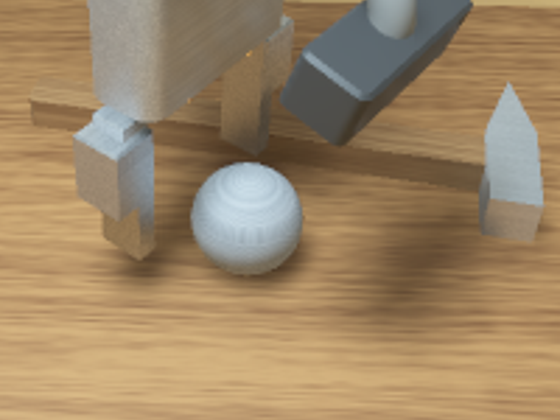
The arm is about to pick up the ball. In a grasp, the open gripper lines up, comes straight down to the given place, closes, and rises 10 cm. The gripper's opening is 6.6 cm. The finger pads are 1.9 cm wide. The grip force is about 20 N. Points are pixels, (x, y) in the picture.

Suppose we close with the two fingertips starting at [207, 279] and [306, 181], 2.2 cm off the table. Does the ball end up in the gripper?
Yes.
